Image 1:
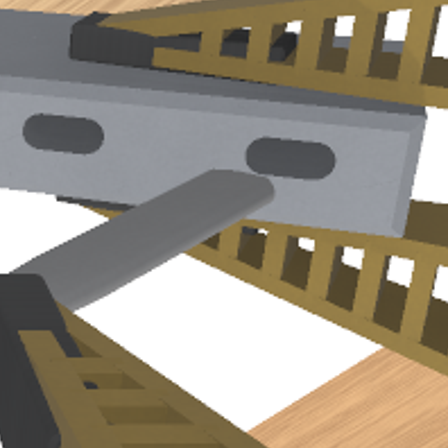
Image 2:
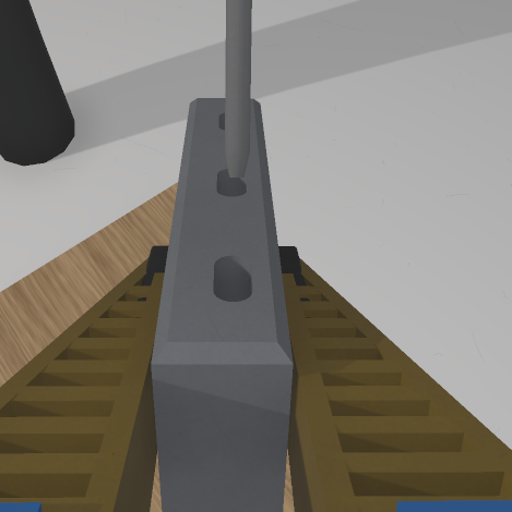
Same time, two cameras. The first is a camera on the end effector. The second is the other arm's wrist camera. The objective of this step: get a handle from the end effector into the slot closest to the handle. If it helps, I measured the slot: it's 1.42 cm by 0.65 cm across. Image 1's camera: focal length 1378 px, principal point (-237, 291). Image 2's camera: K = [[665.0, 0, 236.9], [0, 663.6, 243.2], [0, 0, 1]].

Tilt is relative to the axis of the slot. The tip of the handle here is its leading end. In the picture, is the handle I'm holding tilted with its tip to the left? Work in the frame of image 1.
No
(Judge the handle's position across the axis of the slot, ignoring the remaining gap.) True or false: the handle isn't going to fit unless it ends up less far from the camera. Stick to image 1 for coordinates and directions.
False
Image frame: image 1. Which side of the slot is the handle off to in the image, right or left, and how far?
Left, 6 mm
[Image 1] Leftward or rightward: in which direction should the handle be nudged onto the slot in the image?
Rightward
